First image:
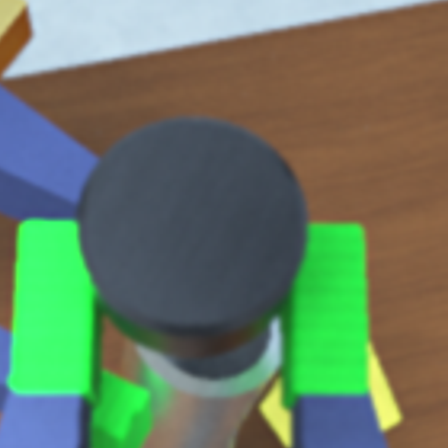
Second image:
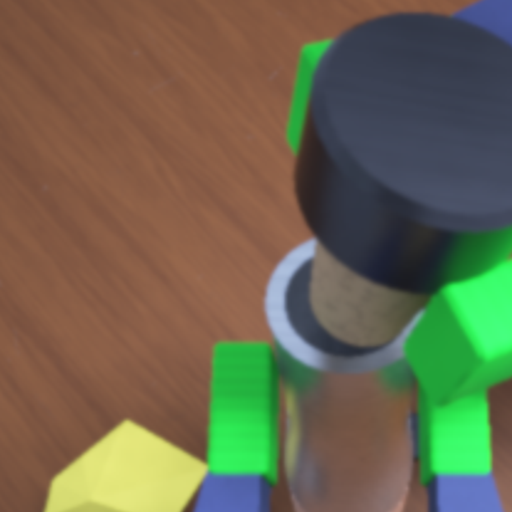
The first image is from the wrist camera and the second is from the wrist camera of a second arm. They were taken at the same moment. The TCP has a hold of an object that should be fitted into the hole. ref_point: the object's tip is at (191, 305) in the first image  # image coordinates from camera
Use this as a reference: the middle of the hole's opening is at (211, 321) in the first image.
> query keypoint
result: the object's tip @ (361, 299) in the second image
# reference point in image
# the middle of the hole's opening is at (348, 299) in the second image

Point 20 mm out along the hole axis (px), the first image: (236, 256)
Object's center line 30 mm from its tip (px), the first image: (192, 231)
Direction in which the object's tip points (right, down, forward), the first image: [0.00, 0.24, 0.97]
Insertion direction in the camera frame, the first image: [-0.14, 0.40, 0.91]
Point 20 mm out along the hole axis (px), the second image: (348, 202)
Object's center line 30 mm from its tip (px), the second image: (436, 134)
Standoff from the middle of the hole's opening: 5.0 mm
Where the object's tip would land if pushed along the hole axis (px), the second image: (360, 318)
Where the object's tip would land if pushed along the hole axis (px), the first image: (186, 320)
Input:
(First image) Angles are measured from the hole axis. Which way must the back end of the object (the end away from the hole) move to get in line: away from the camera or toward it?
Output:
Away from the camera
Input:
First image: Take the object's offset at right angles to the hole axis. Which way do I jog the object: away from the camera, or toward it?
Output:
away
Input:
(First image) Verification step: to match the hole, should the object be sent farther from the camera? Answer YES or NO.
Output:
YES
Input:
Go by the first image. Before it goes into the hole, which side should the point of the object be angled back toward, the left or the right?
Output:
It should be angled back toward the left.
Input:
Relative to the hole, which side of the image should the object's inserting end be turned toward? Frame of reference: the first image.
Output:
Left
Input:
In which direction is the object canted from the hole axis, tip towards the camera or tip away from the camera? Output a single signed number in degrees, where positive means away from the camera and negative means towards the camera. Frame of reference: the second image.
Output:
2
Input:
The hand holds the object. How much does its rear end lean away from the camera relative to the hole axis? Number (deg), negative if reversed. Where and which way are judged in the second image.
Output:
-2
